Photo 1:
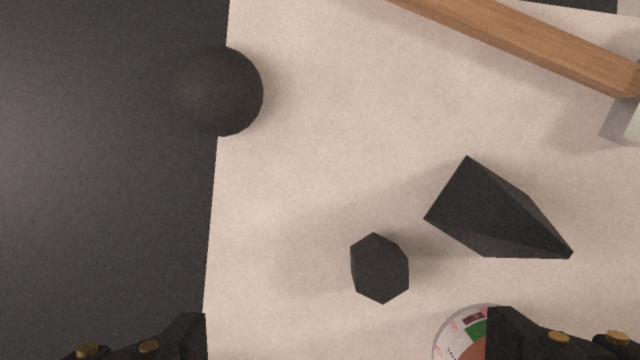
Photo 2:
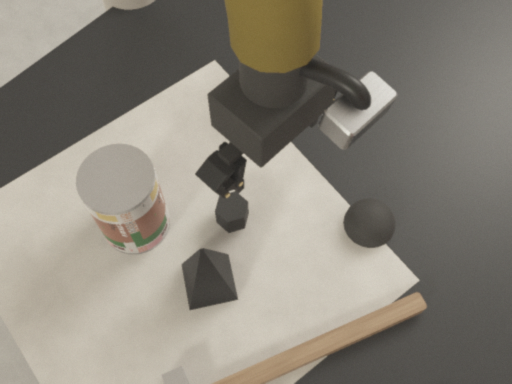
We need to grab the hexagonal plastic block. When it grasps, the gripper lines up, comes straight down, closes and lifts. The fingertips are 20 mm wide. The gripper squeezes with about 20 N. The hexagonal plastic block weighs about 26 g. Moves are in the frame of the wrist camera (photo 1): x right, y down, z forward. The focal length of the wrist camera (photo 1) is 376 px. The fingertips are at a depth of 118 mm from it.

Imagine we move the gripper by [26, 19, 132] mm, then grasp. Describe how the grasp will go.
It's held firmly, and lifts cleanly.
